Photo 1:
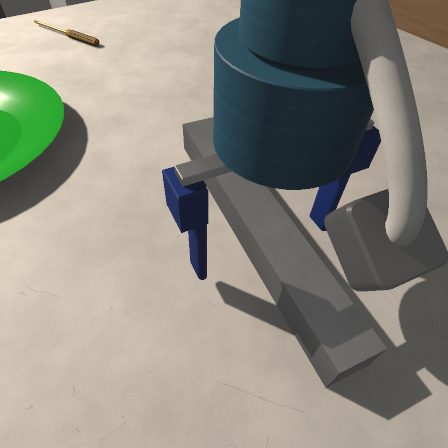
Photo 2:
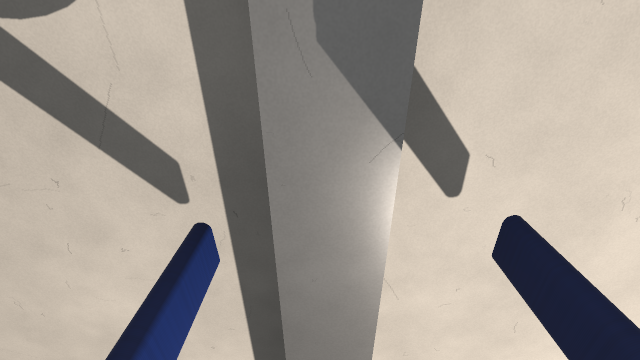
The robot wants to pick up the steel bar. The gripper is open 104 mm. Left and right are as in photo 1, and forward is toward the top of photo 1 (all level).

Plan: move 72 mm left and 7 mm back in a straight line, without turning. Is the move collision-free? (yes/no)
no
